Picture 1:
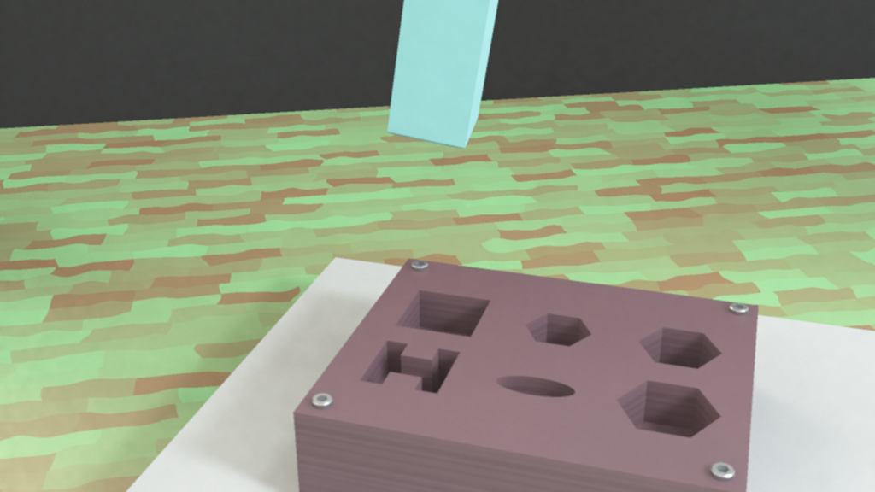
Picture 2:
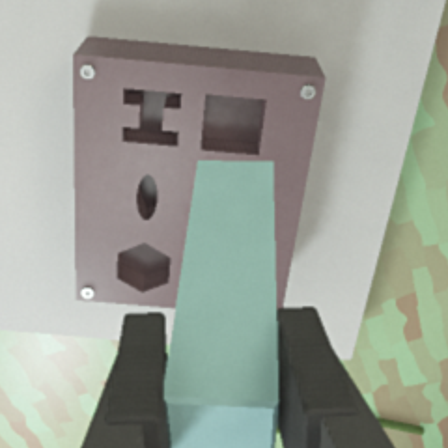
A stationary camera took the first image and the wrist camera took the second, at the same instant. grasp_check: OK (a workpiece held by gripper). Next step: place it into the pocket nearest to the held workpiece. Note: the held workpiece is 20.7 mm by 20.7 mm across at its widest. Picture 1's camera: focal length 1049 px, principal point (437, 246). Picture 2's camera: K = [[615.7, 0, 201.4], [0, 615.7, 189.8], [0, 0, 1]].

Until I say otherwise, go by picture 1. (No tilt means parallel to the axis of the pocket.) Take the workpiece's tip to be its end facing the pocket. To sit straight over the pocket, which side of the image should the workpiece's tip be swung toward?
Right
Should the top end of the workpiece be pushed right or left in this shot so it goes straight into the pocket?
Left.
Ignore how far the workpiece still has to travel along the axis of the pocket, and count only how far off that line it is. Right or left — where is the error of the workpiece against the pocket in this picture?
Left
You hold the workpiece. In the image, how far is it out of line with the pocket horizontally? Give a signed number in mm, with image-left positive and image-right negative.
+2.8 mm
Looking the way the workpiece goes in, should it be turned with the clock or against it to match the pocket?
With it
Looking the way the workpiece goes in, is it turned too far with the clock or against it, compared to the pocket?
Against it
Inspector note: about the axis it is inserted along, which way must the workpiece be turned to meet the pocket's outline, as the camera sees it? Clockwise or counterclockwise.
clockwise
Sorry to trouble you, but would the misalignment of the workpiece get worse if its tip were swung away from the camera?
Yes
